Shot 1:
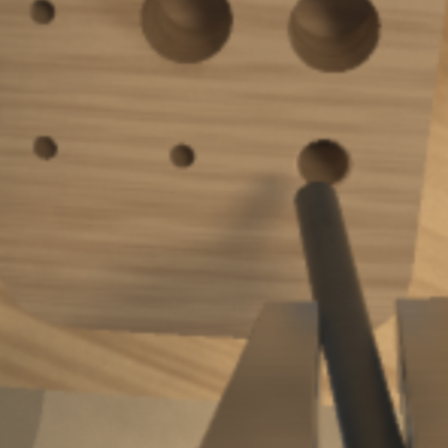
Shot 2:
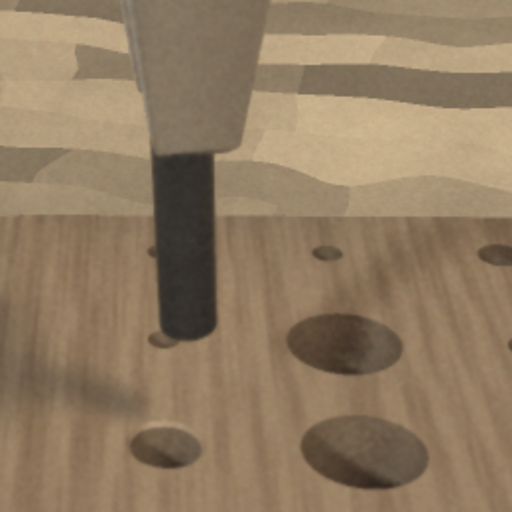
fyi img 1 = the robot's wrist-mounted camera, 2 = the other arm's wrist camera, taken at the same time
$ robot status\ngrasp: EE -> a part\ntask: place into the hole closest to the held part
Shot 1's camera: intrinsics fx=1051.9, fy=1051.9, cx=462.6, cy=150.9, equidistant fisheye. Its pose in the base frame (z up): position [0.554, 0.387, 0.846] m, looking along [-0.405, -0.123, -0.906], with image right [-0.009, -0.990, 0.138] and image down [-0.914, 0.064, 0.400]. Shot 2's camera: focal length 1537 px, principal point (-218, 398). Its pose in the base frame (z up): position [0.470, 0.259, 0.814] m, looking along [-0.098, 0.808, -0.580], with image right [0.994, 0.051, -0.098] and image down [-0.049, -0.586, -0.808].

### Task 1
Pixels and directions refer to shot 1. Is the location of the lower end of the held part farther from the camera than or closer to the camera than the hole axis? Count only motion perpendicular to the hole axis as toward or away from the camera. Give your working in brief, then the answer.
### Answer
Shot 1: leading end at (315, 198), hole at (322, 164)
Shot 2: leading end at (188, 327), hole at (165, 444)
Let g be the gap along the axis, d the offset away from shot 1's camera, and s the offset to the right in shot 1
s ≈ -1.1 mm
In shot 1 it looks 4.2 mm out along the axis: 0.41 g + 0.91 d + 0.01 s = 4.2
In shot 2 it looks 11.8 mm out along the axis: 0.79 g - 0.09 d - 0.6 s = 11.8
Solving: g = 13.9 mm, d = -1.6 mm
Answer: closer
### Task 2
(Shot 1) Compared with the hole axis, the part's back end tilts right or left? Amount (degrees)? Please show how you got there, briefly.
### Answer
Leading end at (315, 198)
30 mm back along its center line: (349, 347)
If it were straight, that would be at (319, 328)
The difference has a component of 29.0 px right
At about 9.74 px/mm, that's 29.0 / 9.74 = 3.0 mm
Its back end leans asin(3.0 / 30) = 6° that way, so its leading end points left
Answer: right, 6 degrees
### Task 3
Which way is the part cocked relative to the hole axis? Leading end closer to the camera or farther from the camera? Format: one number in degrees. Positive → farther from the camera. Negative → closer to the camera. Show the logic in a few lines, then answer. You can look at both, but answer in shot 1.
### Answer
Leading end at (315, 198)
30 mm back along its center line: (349, 347)
If it were straight, that would be at (319, 328)
The difference has a component of 22.1 px farther from the camera
At about 8.08 px/mm, that's 22.1 / 8.08 = 2.7 mm
Its back end leans asin(2.7 / 30) = 5° that way, so its leading end points closer to the camera
Answer: -5
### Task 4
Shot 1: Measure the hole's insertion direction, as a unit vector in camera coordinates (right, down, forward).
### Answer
[-0.14, -0.40, 0.91]
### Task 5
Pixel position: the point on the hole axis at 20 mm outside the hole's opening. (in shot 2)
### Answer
(175, 281)
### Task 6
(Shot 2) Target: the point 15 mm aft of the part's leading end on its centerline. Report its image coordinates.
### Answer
(184, 204)
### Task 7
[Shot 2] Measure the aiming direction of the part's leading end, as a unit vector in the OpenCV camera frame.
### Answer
[0.20, 0.74, 0.64]
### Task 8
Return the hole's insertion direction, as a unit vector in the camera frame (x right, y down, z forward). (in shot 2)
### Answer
[0.10, 0.81, 0.58]
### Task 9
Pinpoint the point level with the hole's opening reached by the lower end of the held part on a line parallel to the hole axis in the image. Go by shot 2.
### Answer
(180, 437)
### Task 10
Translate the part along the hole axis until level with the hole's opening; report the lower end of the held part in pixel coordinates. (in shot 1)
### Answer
(314, 153)
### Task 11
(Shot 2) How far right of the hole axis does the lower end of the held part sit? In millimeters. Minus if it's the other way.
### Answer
1.5
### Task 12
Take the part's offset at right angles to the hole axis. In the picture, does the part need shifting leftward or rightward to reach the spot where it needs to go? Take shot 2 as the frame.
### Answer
It needs shifting leftward.
